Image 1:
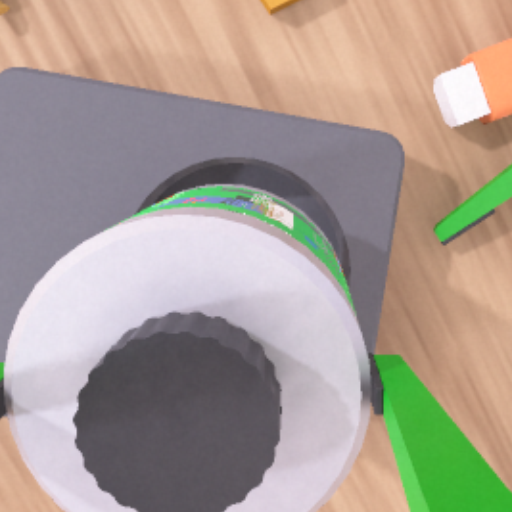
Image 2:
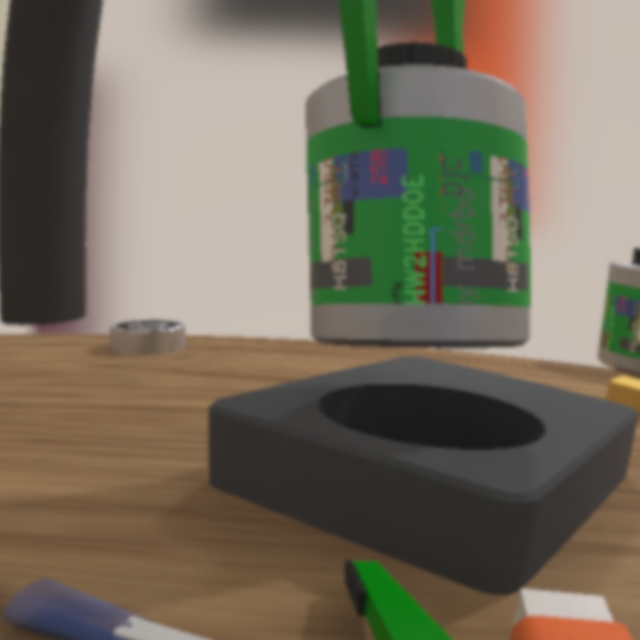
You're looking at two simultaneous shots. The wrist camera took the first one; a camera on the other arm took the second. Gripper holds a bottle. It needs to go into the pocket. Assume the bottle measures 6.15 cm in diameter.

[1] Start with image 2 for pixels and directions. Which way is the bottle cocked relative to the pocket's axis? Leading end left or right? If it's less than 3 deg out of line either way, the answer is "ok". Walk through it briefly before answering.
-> Leading end at (420, 341)
50 mm back along its center line: (417, 167)
If it were straight, that would be at (433, 165)
The difference has a component of 16.6 px left
At about 3.65 px/mm, that's 16.6 / 3.65 = 4.5 mm
Its tail end leans asin(4.5 / 50) = 5° that way, so its leading end points right
Answer: Right
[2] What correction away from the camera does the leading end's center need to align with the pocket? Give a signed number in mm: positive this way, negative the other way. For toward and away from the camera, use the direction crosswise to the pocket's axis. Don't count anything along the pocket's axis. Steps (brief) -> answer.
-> Leading end at (420, 341), pocket at (432, 411)
Gap along the axis ≈ 18.8 mm
Pushed straight in, it lands at (414, 405)
Its miss has a component of 3.7 px away from the camera
Scale that way ≈ 0.89 px/mm
Offset = 3.7 / 0.89 = 4.2 mm
Answer: -4.2
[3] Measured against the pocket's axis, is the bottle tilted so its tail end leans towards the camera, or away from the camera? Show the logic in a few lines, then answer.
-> If it were straight, the bottle would be seen about 81° from end-on
It's seen about 87° from end-on
Its tail end leans 87 - 81 = 6° away from the camera, so its leading end points towards the camera
Answer: Away
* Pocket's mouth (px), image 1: (237, 272)
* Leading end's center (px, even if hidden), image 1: (229, 302)
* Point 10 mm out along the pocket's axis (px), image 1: (237, 275)
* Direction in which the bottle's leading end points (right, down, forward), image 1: [-0.07, -0.23, 0.97]
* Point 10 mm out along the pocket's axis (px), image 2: (436, 377)
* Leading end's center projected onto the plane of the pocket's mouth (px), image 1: (230, 294)
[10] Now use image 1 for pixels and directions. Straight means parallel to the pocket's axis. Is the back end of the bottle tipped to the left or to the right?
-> left
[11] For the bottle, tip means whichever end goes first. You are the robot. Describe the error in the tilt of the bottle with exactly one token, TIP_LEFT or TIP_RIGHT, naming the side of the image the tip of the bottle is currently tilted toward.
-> TIP_RIGHT
